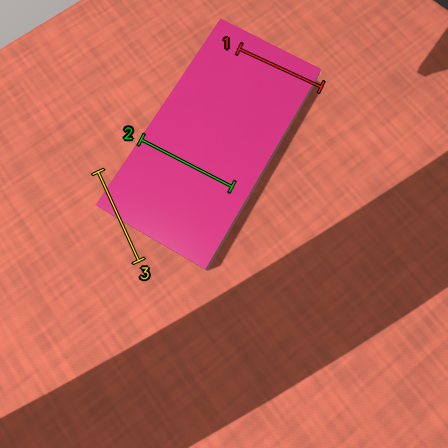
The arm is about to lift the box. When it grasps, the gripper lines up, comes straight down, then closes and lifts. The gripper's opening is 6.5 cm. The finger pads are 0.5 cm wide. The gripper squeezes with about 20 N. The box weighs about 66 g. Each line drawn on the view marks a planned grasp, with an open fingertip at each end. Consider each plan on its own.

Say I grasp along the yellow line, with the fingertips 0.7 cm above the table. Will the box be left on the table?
Yes

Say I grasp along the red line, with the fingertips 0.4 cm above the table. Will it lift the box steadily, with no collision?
No.
